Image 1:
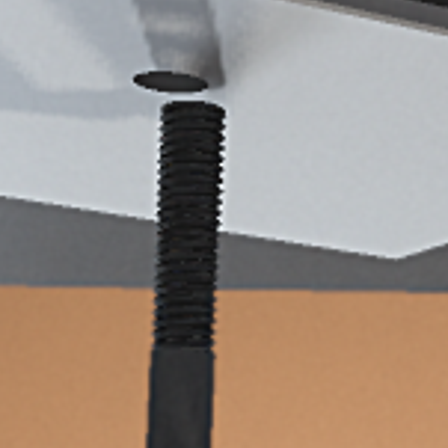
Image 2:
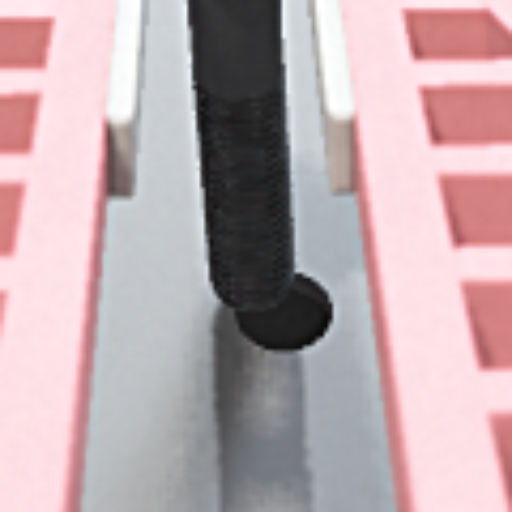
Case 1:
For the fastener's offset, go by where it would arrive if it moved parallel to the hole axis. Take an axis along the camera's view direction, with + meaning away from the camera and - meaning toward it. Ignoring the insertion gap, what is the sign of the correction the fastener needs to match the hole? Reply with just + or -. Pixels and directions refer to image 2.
-
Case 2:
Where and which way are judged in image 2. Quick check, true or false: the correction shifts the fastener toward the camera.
True
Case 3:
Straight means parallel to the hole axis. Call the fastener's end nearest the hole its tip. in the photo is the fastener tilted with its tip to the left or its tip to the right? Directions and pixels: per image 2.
right
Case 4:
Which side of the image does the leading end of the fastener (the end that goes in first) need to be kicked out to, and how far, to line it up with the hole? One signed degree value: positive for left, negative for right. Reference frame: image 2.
2°
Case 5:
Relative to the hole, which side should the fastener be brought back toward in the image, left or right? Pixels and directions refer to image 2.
Right
